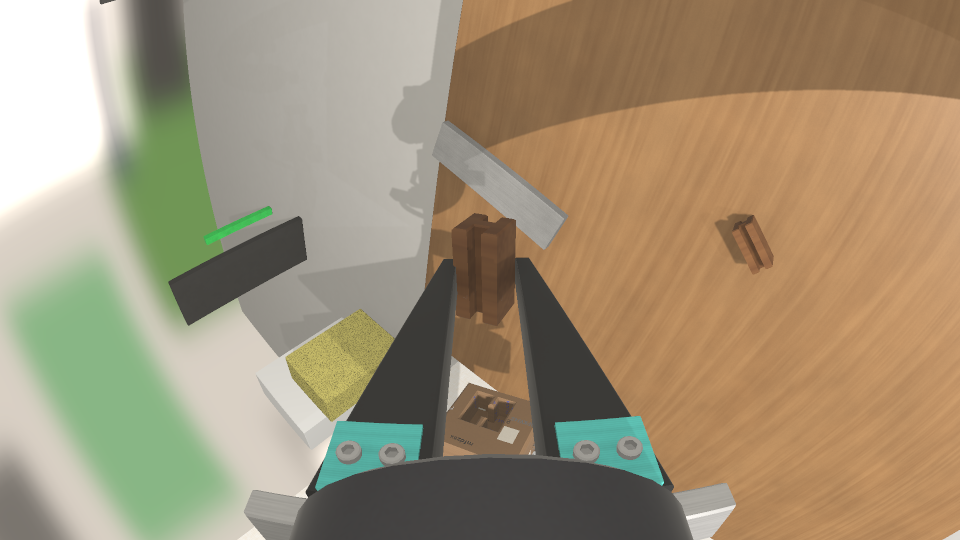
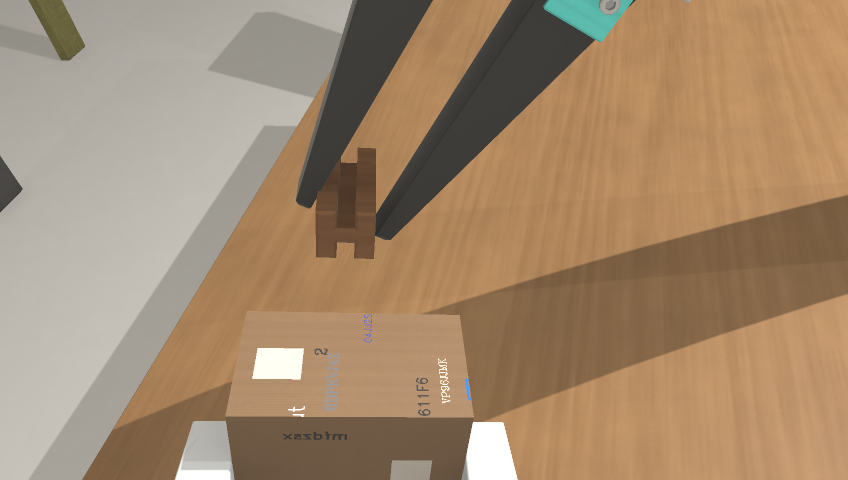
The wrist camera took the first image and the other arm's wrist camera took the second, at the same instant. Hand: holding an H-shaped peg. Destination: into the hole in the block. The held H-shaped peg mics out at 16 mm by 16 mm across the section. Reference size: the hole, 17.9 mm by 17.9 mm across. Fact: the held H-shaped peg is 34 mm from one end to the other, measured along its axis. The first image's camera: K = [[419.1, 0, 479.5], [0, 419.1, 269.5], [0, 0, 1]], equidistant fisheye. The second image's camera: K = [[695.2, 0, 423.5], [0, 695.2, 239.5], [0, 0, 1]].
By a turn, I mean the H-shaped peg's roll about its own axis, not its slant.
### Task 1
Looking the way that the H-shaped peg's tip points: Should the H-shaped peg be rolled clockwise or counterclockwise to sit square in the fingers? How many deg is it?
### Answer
counterclockwise, 25°
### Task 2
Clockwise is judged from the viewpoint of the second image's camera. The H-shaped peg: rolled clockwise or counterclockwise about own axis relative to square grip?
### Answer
counterclockwise
